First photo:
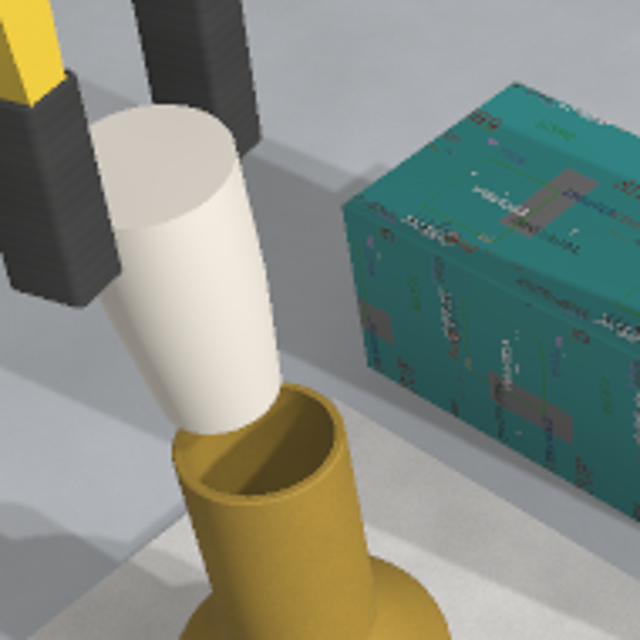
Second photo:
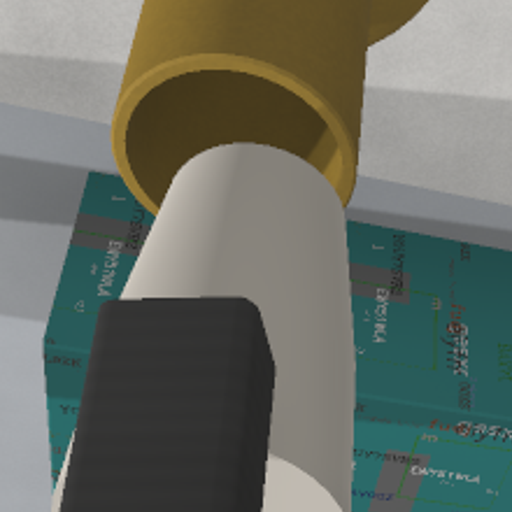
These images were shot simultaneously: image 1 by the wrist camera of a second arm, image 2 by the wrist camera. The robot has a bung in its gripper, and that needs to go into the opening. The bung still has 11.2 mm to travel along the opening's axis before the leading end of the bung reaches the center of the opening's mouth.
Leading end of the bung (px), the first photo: (219, 387)
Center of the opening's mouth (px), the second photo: (235, 162)

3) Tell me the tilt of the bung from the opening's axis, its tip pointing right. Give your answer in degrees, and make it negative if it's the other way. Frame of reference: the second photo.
+1
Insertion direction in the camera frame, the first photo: [0.04, 0.63, 0.77]

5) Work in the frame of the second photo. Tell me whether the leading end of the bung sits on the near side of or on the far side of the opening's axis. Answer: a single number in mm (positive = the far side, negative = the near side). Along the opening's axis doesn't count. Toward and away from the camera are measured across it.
-2.5

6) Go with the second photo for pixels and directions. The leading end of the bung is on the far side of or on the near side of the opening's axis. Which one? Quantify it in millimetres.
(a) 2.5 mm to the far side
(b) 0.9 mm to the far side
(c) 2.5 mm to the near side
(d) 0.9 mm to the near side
c
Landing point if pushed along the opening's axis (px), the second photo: (267, 151)
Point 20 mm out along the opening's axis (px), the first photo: (235, 345)
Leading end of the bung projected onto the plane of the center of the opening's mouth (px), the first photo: (233, 438)
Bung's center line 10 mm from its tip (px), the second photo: (246, 279)
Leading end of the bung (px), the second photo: (257, 219)
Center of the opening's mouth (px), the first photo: (258, 439)
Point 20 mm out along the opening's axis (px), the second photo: (214, 287)
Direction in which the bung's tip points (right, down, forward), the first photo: [0.08, 0.58, 0.81]
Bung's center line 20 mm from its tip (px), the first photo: (186, 292)

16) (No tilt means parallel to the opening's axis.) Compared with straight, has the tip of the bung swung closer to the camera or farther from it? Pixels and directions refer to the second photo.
farther

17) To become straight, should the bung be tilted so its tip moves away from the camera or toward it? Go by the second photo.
It should be tilted so its tip moves toward the camera.
